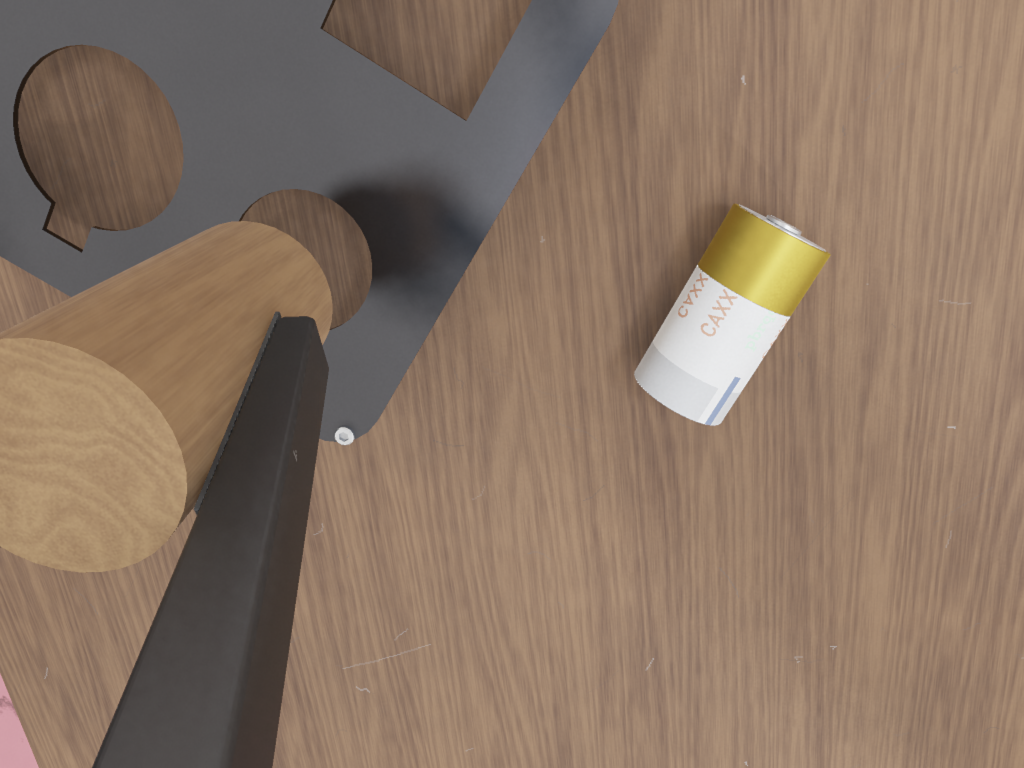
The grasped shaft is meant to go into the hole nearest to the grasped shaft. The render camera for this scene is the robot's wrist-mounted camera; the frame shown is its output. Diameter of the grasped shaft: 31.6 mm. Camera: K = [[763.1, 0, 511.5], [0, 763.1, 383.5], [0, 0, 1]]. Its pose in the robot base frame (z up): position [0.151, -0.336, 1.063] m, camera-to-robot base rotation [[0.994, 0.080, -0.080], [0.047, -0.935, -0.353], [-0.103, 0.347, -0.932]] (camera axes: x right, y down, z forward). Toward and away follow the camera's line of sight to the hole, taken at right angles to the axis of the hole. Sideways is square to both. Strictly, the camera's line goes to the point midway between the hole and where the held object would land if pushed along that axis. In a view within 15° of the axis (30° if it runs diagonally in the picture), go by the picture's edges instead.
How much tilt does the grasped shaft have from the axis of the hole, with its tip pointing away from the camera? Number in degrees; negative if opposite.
1
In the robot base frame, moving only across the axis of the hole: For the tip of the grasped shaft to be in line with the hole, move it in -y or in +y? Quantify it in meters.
0.001 m -y
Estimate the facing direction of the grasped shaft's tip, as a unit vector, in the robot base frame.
[-0.06, 0.05, -1.00]
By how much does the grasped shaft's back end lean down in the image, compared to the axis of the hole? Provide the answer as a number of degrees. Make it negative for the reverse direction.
4
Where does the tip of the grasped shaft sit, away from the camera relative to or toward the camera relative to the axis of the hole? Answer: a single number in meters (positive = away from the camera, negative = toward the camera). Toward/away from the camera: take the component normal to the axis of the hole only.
-0.004
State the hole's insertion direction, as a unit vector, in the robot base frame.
[0.00, 0.00, -1.00]
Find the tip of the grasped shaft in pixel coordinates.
[253, 301]
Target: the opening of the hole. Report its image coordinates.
[301, 263]
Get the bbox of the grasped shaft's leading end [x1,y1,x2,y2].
[174, 221, 332, 374]
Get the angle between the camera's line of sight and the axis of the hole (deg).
24
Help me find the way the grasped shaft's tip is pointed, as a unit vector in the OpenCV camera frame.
[0.05, -0.39, 0.92]
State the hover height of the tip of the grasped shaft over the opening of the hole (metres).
0.039
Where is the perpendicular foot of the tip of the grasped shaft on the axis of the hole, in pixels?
[230, 302]
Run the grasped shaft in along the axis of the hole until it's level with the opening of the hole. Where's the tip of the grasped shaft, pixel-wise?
[319, 262]
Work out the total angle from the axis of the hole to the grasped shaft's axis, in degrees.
4
